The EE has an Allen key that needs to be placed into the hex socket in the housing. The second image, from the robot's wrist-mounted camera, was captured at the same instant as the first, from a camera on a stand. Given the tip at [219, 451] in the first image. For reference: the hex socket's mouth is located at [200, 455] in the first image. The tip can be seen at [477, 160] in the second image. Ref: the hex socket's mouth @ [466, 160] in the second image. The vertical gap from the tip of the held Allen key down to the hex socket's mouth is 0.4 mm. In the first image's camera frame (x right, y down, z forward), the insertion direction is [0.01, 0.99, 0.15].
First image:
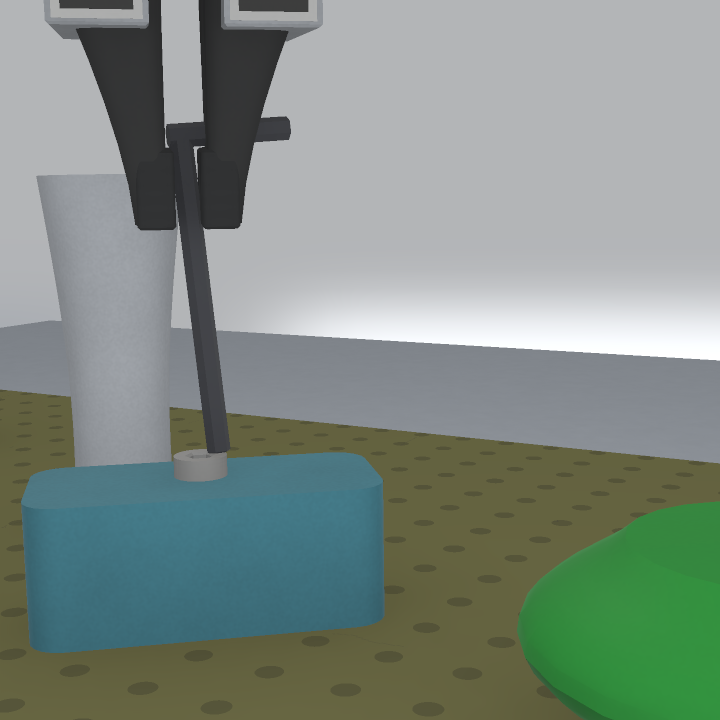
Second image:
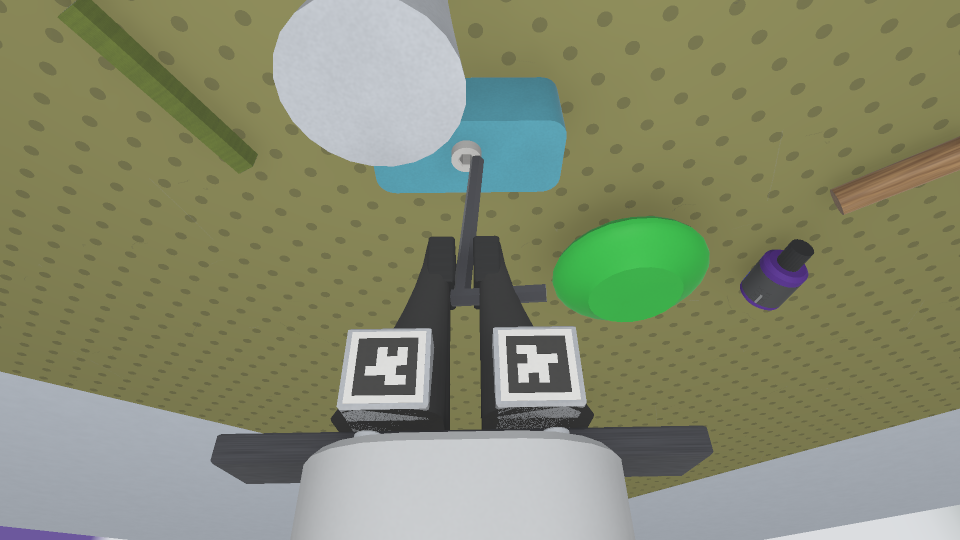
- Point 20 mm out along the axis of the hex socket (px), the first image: [196, 355]
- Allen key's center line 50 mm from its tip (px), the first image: [188, 200]
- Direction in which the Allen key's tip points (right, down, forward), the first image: [0.11, 0.99, 0.09]
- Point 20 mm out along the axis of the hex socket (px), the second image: [466, 199]
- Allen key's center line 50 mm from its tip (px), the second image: [465, 263]
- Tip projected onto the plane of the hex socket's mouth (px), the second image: [477, 159]
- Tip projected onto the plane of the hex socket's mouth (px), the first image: [219, 453]
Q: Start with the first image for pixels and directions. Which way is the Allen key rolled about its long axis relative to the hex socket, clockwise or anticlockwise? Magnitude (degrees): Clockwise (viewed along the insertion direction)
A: Anticlockwise, 9 deg
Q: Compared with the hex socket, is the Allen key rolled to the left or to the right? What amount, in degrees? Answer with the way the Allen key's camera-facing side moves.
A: Right, 9 deg
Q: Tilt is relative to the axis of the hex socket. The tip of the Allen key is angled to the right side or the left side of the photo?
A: It is angled to the right side.
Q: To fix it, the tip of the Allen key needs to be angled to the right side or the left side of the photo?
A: It needs to be angled to the left side.
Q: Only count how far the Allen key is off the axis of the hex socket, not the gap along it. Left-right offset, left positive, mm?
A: -3.7 mm
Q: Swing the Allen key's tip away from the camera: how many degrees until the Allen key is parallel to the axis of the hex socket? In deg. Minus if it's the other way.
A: +4
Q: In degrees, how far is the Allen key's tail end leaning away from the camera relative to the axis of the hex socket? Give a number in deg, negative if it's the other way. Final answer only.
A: +4
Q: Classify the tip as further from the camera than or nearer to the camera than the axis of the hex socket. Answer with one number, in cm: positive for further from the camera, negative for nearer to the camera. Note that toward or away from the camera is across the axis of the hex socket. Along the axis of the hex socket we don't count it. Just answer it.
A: +0.05
